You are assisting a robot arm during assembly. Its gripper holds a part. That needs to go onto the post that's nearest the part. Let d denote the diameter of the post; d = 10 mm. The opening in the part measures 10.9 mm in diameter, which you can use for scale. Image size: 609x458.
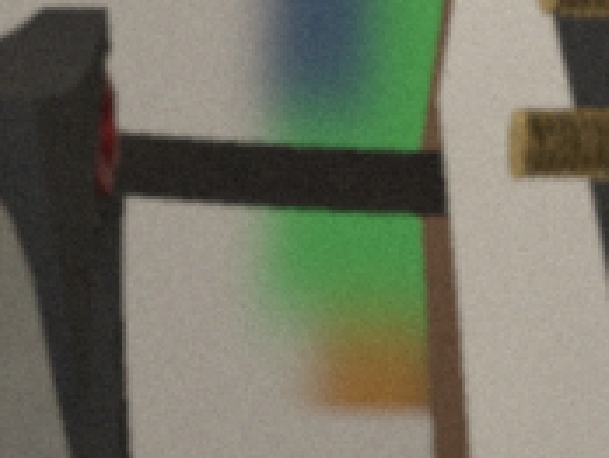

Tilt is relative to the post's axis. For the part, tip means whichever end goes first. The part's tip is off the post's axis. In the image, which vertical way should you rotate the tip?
Down

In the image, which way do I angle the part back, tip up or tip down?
Tip down

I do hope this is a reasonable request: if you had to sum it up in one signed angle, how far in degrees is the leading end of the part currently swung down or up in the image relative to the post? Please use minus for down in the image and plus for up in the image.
+5°

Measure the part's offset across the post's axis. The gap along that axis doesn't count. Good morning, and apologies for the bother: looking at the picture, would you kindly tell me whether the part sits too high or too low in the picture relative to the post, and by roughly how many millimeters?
Too low, by 1.4 mm

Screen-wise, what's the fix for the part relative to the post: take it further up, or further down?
Take it further up on the screen.

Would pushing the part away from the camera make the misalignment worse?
Yes
